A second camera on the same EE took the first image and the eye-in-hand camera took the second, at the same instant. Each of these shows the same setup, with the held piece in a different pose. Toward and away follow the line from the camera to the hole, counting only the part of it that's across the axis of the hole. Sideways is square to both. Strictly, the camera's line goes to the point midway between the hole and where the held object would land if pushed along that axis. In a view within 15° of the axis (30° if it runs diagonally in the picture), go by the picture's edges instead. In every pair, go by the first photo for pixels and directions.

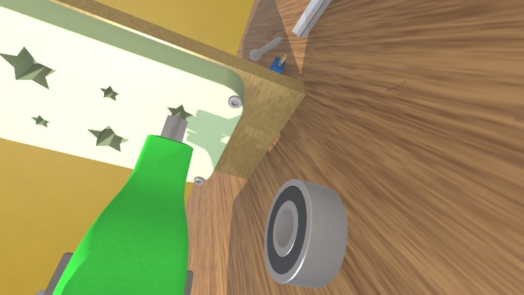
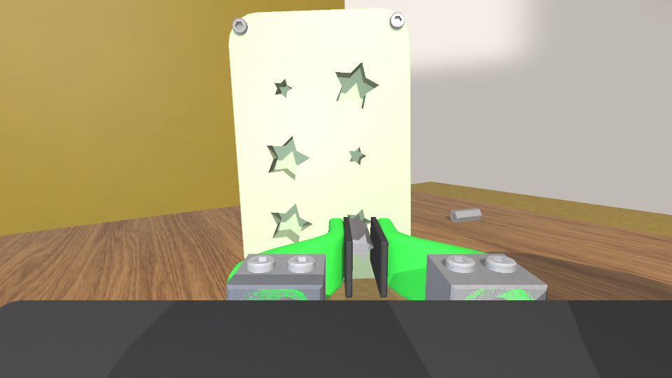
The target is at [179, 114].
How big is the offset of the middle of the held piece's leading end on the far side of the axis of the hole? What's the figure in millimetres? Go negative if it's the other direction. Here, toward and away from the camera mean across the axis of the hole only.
2
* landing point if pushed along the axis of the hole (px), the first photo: [178, 116]

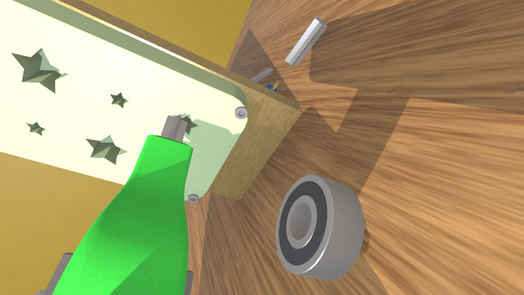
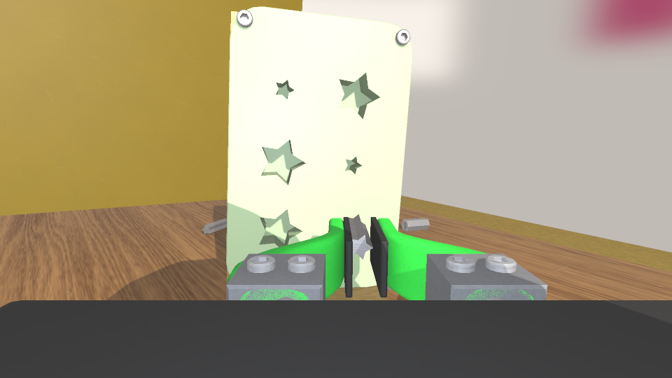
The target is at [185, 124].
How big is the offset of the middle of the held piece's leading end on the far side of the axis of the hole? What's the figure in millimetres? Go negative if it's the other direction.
-2
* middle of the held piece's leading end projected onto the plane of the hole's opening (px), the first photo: [177, 118]

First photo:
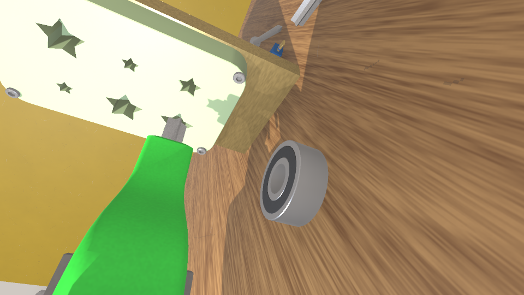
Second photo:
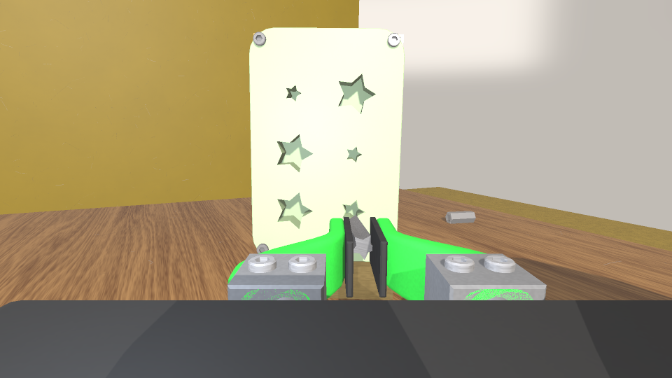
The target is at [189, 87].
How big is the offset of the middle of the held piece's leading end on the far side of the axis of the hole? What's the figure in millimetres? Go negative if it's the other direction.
1
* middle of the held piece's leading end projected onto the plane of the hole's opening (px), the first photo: [187, 88]

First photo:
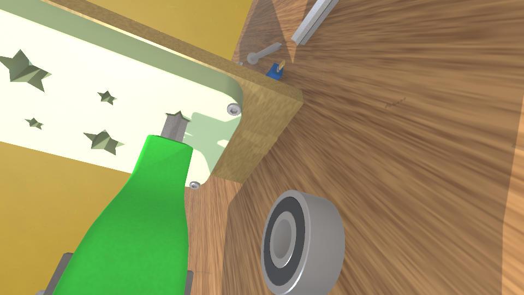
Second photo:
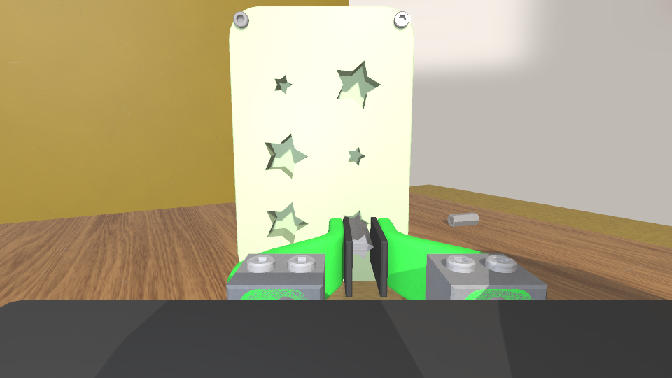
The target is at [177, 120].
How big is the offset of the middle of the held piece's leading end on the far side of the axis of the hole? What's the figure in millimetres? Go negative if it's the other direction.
0
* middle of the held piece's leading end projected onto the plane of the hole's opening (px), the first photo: [177, 120]

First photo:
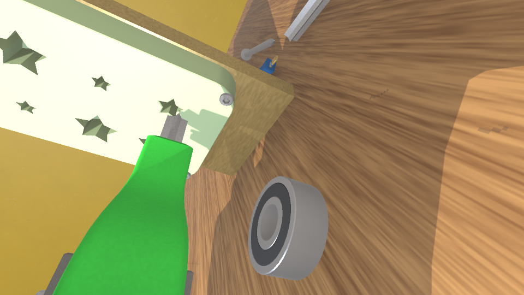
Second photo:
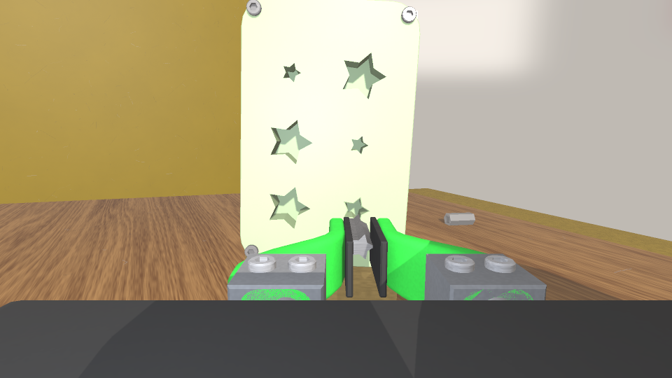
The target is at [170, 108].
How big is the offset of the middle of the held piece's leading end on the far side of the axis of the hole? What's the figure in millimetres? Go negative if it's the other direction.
0
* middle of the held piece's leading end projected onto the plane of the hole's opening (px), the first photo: [179, 112]

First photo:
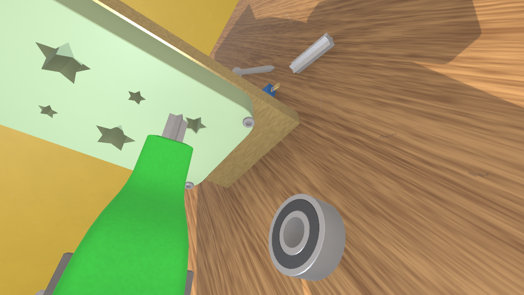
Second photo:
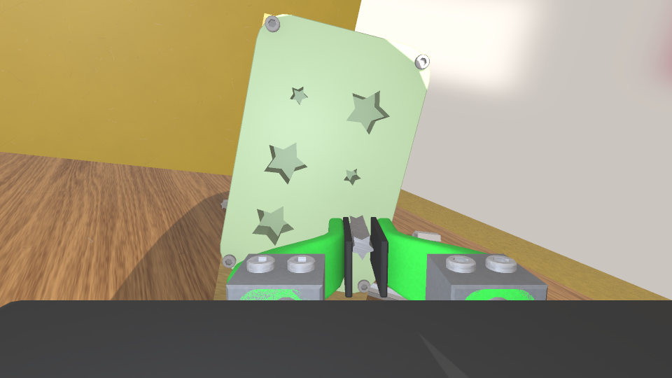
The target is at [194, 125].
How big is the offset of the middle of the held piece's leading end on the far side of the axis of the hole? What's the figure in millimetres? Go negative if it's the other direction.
-9
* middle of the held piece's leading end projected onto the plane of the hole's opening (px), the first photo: [180, 108]
